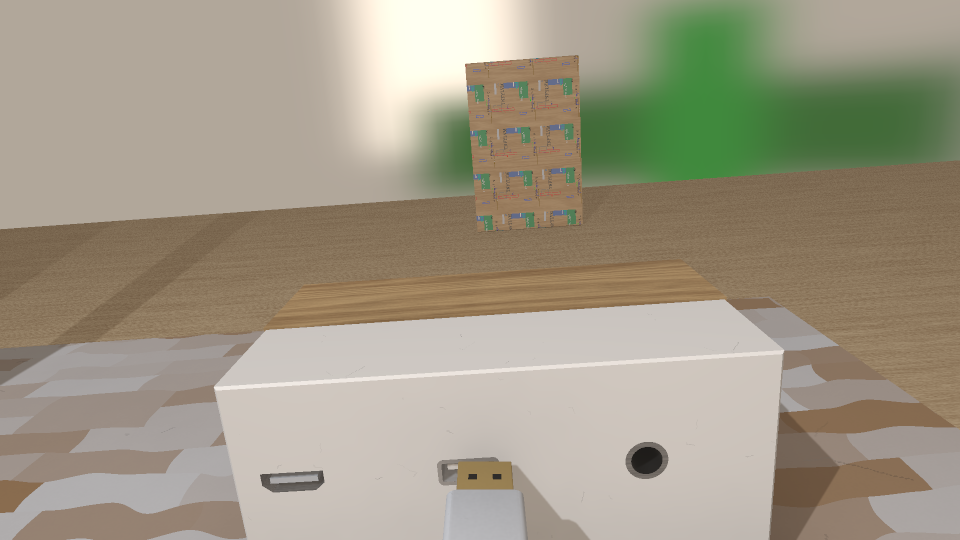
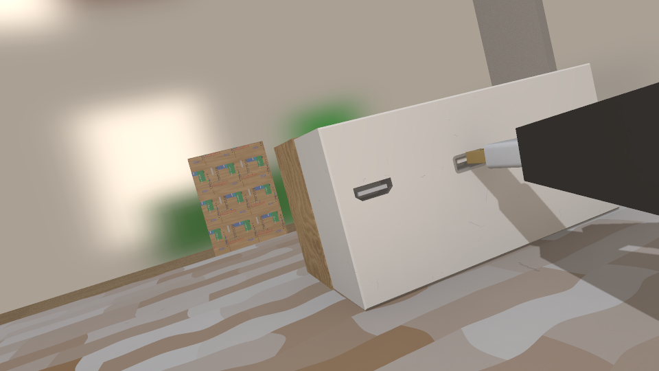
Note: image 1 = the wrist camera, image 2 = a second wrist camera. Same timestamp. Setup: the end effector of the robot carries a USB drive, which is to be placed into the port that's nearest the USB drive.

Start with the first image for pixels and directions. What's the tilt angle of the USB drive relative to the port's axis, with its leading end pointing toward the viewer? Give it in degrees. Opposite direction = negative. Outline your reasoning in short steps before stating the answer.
If it were straight, the USB drive would be seen about 35° from end-on
It's seen about 36° from end-on
Its rear end leans 36 - 35 = 1° away from the viewer, so its leading end points toward the viewer
Answer: 1
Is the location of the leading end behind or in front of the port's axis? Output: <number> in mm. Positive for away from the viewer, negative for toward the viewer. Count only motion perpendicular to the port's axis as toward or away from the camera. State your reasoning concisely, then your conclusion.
The first image: leading end at [484, 469], port at [468, 471]
The second image: leading end at [479, 155], port at [469, 160]
Let g be the gap along the axis, d the offset away from the first image's camera, and s the offset to the right in the first image
s ≈ 3.7 mm
In the first image it looks -0.5 mm out along the axis: 0.57 g + 0.82 d - 0.02 s = -0.5
In the second image it looks -1.7 mm across the axis (down is positive): 1.0 d - 0.08 s = -1.7
Solving: g = 1.3 mm, d = -1.4 mm
Answer: -1.4
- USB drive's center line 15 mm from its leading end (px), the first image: [485, 515]
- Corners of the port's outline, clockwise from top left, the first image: [441, 463], [494, 460], [496, 478], [442, 481]
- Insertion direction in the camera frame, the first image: [0.00, -0.28, 0.96]
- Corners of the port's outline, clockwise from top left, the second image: [454, 158], [481, 150], [484, 163], [457, 171]
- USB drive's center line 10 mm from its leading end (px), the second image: [498, 153]
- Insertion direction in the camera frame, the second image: [-0.32, 0.01, 0.95]
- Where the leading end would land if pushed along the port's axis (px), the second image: [477, 155]
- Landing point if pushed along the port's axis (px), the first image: [484, 466]
